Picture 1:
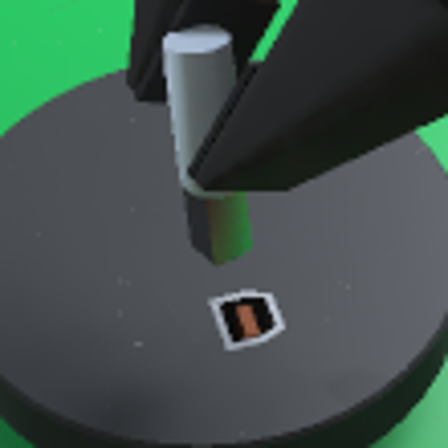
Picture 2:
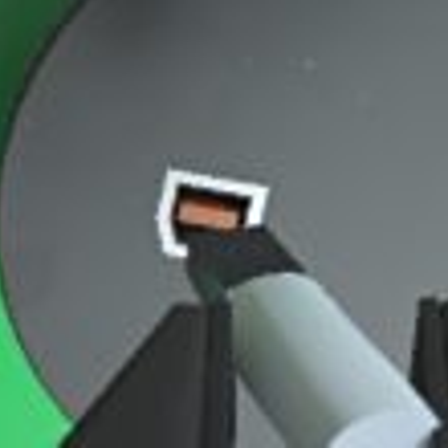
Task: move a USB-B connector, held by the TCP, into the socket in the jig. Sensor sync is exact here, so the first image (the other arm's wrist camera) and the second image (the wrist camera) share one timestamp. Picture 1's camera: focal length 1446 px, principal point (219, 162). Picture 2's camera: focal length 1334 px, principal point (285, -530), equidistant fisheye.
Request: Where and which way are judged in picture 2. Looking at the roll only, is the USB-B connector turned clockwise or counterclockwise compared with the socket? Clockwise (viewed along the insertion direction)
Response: Counterclockwise
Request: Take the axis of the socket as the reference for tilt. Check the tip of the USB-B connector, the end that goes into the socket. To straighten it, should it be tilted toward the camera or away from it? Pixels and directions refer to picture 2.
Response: Away from it
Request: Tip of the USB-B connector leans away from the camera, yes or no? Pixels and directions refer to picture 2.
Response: No
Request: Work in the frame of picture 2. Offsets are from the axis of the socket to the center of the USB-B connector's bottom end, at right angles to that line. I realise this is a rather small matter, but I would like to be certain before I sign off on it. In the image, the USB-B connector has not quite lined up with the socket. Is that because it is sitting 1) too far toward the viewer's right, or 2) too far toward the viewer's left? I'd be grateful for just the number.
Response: 1
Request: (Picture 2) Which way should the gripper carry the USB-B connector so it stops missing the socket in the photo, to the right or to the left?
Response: It should carry it to the left.
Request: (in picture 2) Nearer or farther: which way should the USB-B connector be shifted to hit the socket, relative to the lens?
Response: Farther
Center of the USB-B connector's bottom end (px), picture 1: (223, 249)
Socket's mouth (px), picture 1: (248, 317)
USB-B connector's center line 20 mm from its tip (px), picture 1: (208, 135)
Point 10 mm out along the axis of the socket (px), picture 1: (247, 278)
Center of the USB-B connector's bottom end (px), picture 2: (223, 258)
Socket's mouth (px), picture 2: (208, 219)
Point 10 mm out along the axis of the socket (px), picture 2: (210, 256)
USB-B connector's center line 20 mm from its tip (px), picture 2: (302, 360)
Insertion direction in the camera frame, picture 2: [-0.08, 0.15, 0.99]
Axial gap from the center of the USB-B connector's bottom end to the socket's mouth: 18.2 mm
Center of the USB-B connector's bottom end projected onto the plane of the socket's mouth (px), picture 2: (217, 191)
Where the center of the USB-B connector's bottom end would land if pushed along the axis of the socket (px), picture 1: (226, 321)
